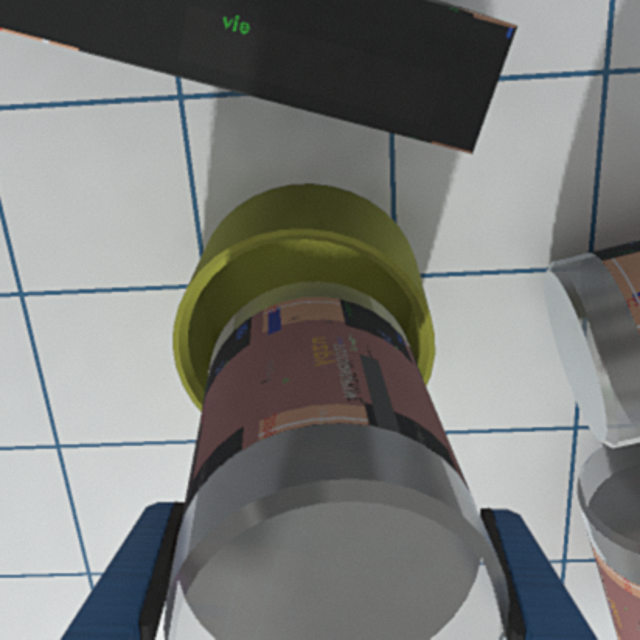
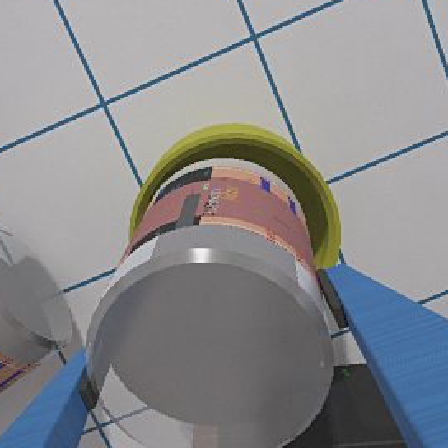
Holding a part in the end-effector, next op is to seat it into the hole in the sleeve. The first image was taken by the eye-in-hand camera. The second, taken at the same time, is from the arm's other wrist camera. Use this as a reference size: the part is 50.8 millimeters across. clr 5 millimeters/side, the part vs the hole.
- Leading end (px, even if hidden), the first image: (311, 372)
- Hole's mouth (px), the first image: (303, 351)
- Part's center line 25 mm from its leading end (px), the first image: (317, 428)
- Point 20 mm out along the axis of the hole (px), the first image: (299, 397)
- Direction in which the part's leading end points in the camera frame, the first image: [-0.06, -0.28, 0.96]
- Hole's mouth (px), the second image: (234, 239)
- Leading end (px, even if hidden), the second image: (224, 235)
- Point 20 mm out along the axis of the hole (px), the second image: (236, 256)
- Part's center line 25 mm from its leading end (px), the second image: (220, 267)
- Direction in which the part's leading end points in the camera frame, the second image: [0.06, -0.35, 0.93]
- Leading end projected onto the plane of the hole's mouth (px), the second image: (224, 232)
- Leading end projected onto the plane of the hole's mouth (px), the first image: (312, 362)
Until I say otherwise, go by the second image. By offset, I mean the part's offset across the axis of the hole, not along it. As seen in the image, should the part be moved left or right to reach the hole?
Right
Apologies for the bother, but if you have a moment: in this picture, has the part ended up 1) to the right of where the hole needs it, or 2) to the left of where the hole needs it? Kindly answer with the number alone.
2
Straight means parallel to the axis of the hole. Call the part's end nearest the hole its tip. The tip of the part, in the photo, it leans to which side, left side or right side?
right
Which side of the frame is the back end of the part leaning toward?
Left
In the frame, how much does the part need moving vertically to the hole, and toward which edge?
2 mm, toward the bottom edge
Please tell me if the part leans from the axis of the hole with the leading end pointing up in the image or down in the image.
Up
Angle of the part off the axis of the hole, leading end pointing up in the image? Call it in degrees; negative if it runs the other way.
+6
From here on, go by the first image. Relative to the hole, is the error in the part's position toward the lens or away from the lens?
Away from the lens
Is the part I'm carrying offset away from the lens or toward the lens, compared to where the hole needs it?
It's offset away from the lens.
